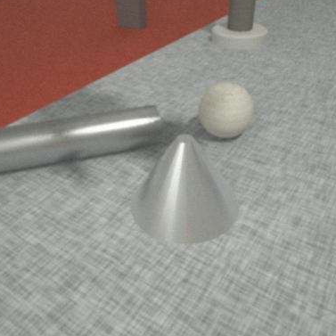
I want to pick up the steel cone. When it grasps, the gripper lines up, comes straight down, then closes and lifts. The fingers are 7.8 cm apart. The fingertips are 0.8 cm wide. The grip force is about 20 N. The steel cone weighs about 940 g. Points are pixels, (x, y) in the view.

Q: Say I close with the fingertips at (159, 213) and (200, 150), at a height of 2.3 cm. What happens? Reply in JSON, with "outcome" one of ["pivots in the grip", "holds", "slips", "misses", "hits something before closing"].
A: {"outcome": "slips"}
